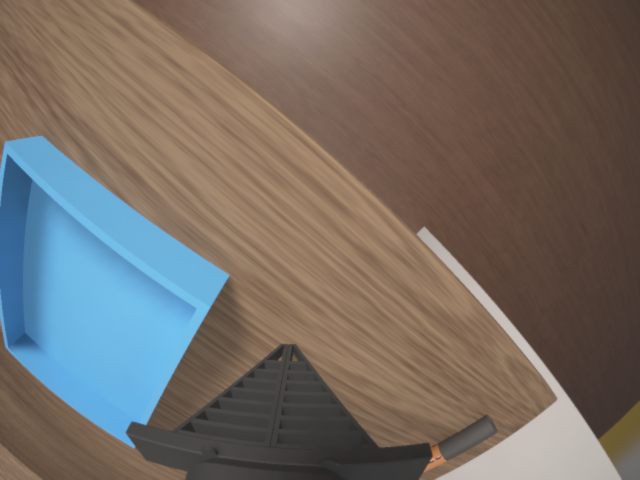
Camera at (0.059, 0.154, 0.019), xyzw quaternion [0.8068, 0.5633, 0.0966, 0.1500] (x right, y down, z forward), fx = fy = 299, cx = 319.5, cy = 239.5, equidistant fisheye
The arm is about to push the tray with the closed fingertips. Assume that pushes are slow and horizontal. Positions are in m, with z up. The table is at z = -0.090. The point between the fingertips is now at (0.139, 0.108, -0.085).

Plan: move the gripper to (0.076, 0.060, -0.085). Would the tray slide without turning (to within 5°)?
No
